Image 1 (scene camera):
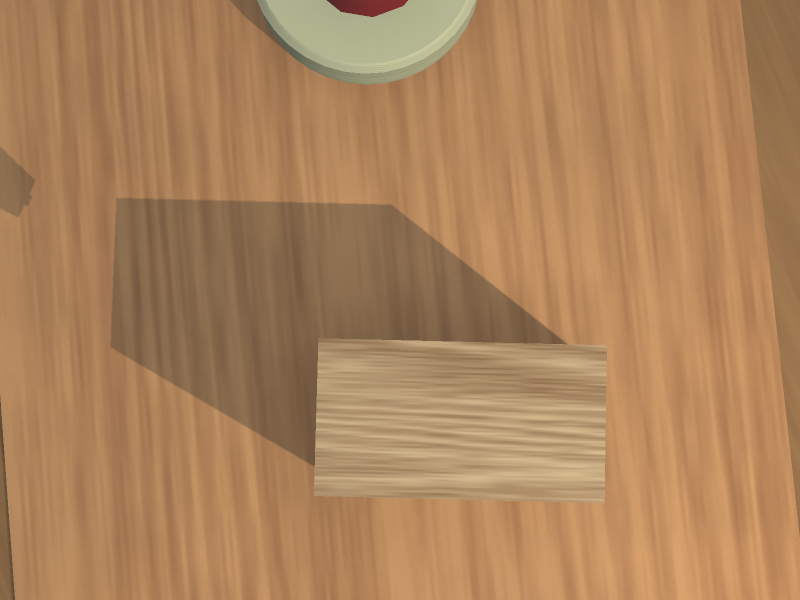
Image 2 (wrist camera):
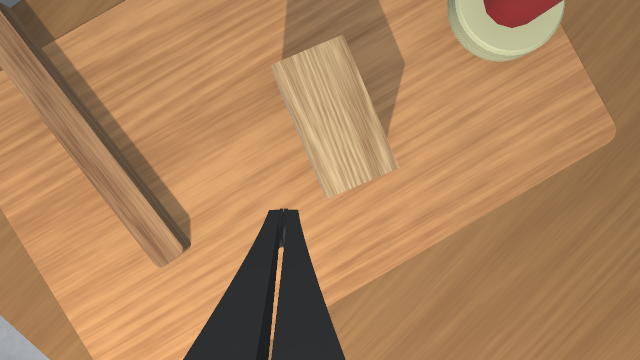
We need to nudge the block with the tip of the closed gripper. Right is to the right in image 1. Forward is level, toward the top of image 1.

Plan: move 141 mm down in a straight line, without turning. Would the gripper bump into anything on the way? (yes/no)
no
